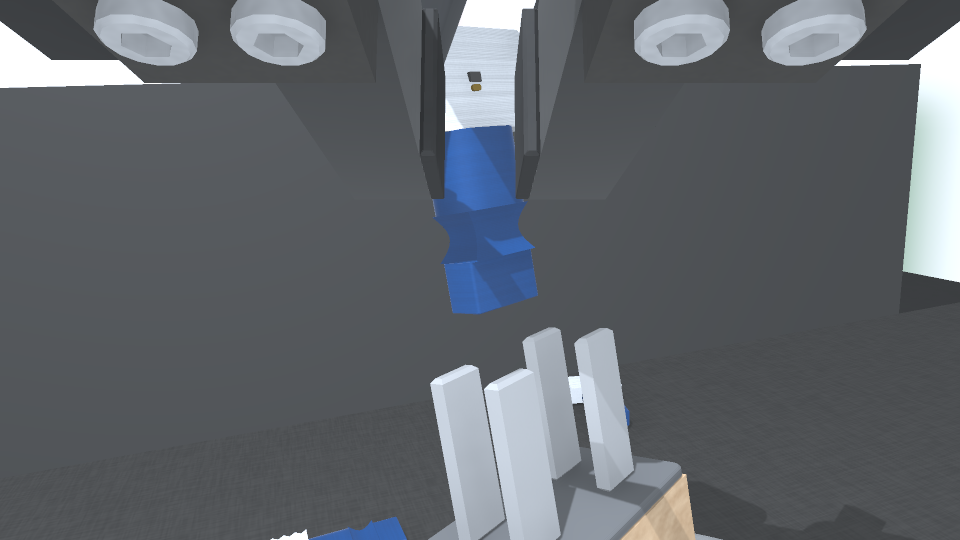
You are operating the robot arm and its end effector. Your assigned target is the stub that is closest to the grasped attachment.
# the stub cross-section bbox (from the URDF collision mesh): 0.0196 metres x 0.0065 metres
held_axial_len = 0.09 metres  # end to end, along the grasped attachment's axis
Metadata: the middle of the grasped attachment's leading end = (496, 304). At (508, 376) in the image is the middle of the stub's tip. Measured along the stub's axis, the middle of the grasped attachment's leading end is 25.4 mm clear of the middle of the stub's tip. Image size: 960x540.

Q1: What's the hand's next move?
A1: Roll the grasped attachment 8° anticlockwise, as seen from its rear end. Then guide it straight on.
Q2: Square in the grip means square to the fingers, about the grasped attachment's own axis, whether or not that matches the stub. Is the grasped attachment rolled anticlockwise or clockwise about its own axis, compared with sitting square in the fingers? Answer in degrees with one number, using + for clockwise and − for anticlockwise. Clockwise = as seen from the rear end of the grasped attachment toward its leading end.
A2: 0
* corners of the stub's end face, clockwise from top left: (489, 383), (519, 368), (526, 369), (497, 384)
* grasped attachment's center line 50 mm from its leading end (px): (471, 157)
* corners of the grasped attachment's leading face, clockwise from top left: (451, 313), (510, 295), (539, 295), (479, 314)
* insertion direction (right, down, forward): [0.17, 0.98, 0.11]
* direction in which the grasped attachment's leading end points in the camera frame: [0.17, 0.98, 0.10]
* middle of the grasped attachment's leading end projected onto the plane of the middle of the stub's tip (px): (508, 376)
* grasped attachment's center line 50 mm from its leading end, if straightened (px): (471, 157)
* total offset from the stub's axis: 0 mm
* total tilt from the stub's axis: 0°
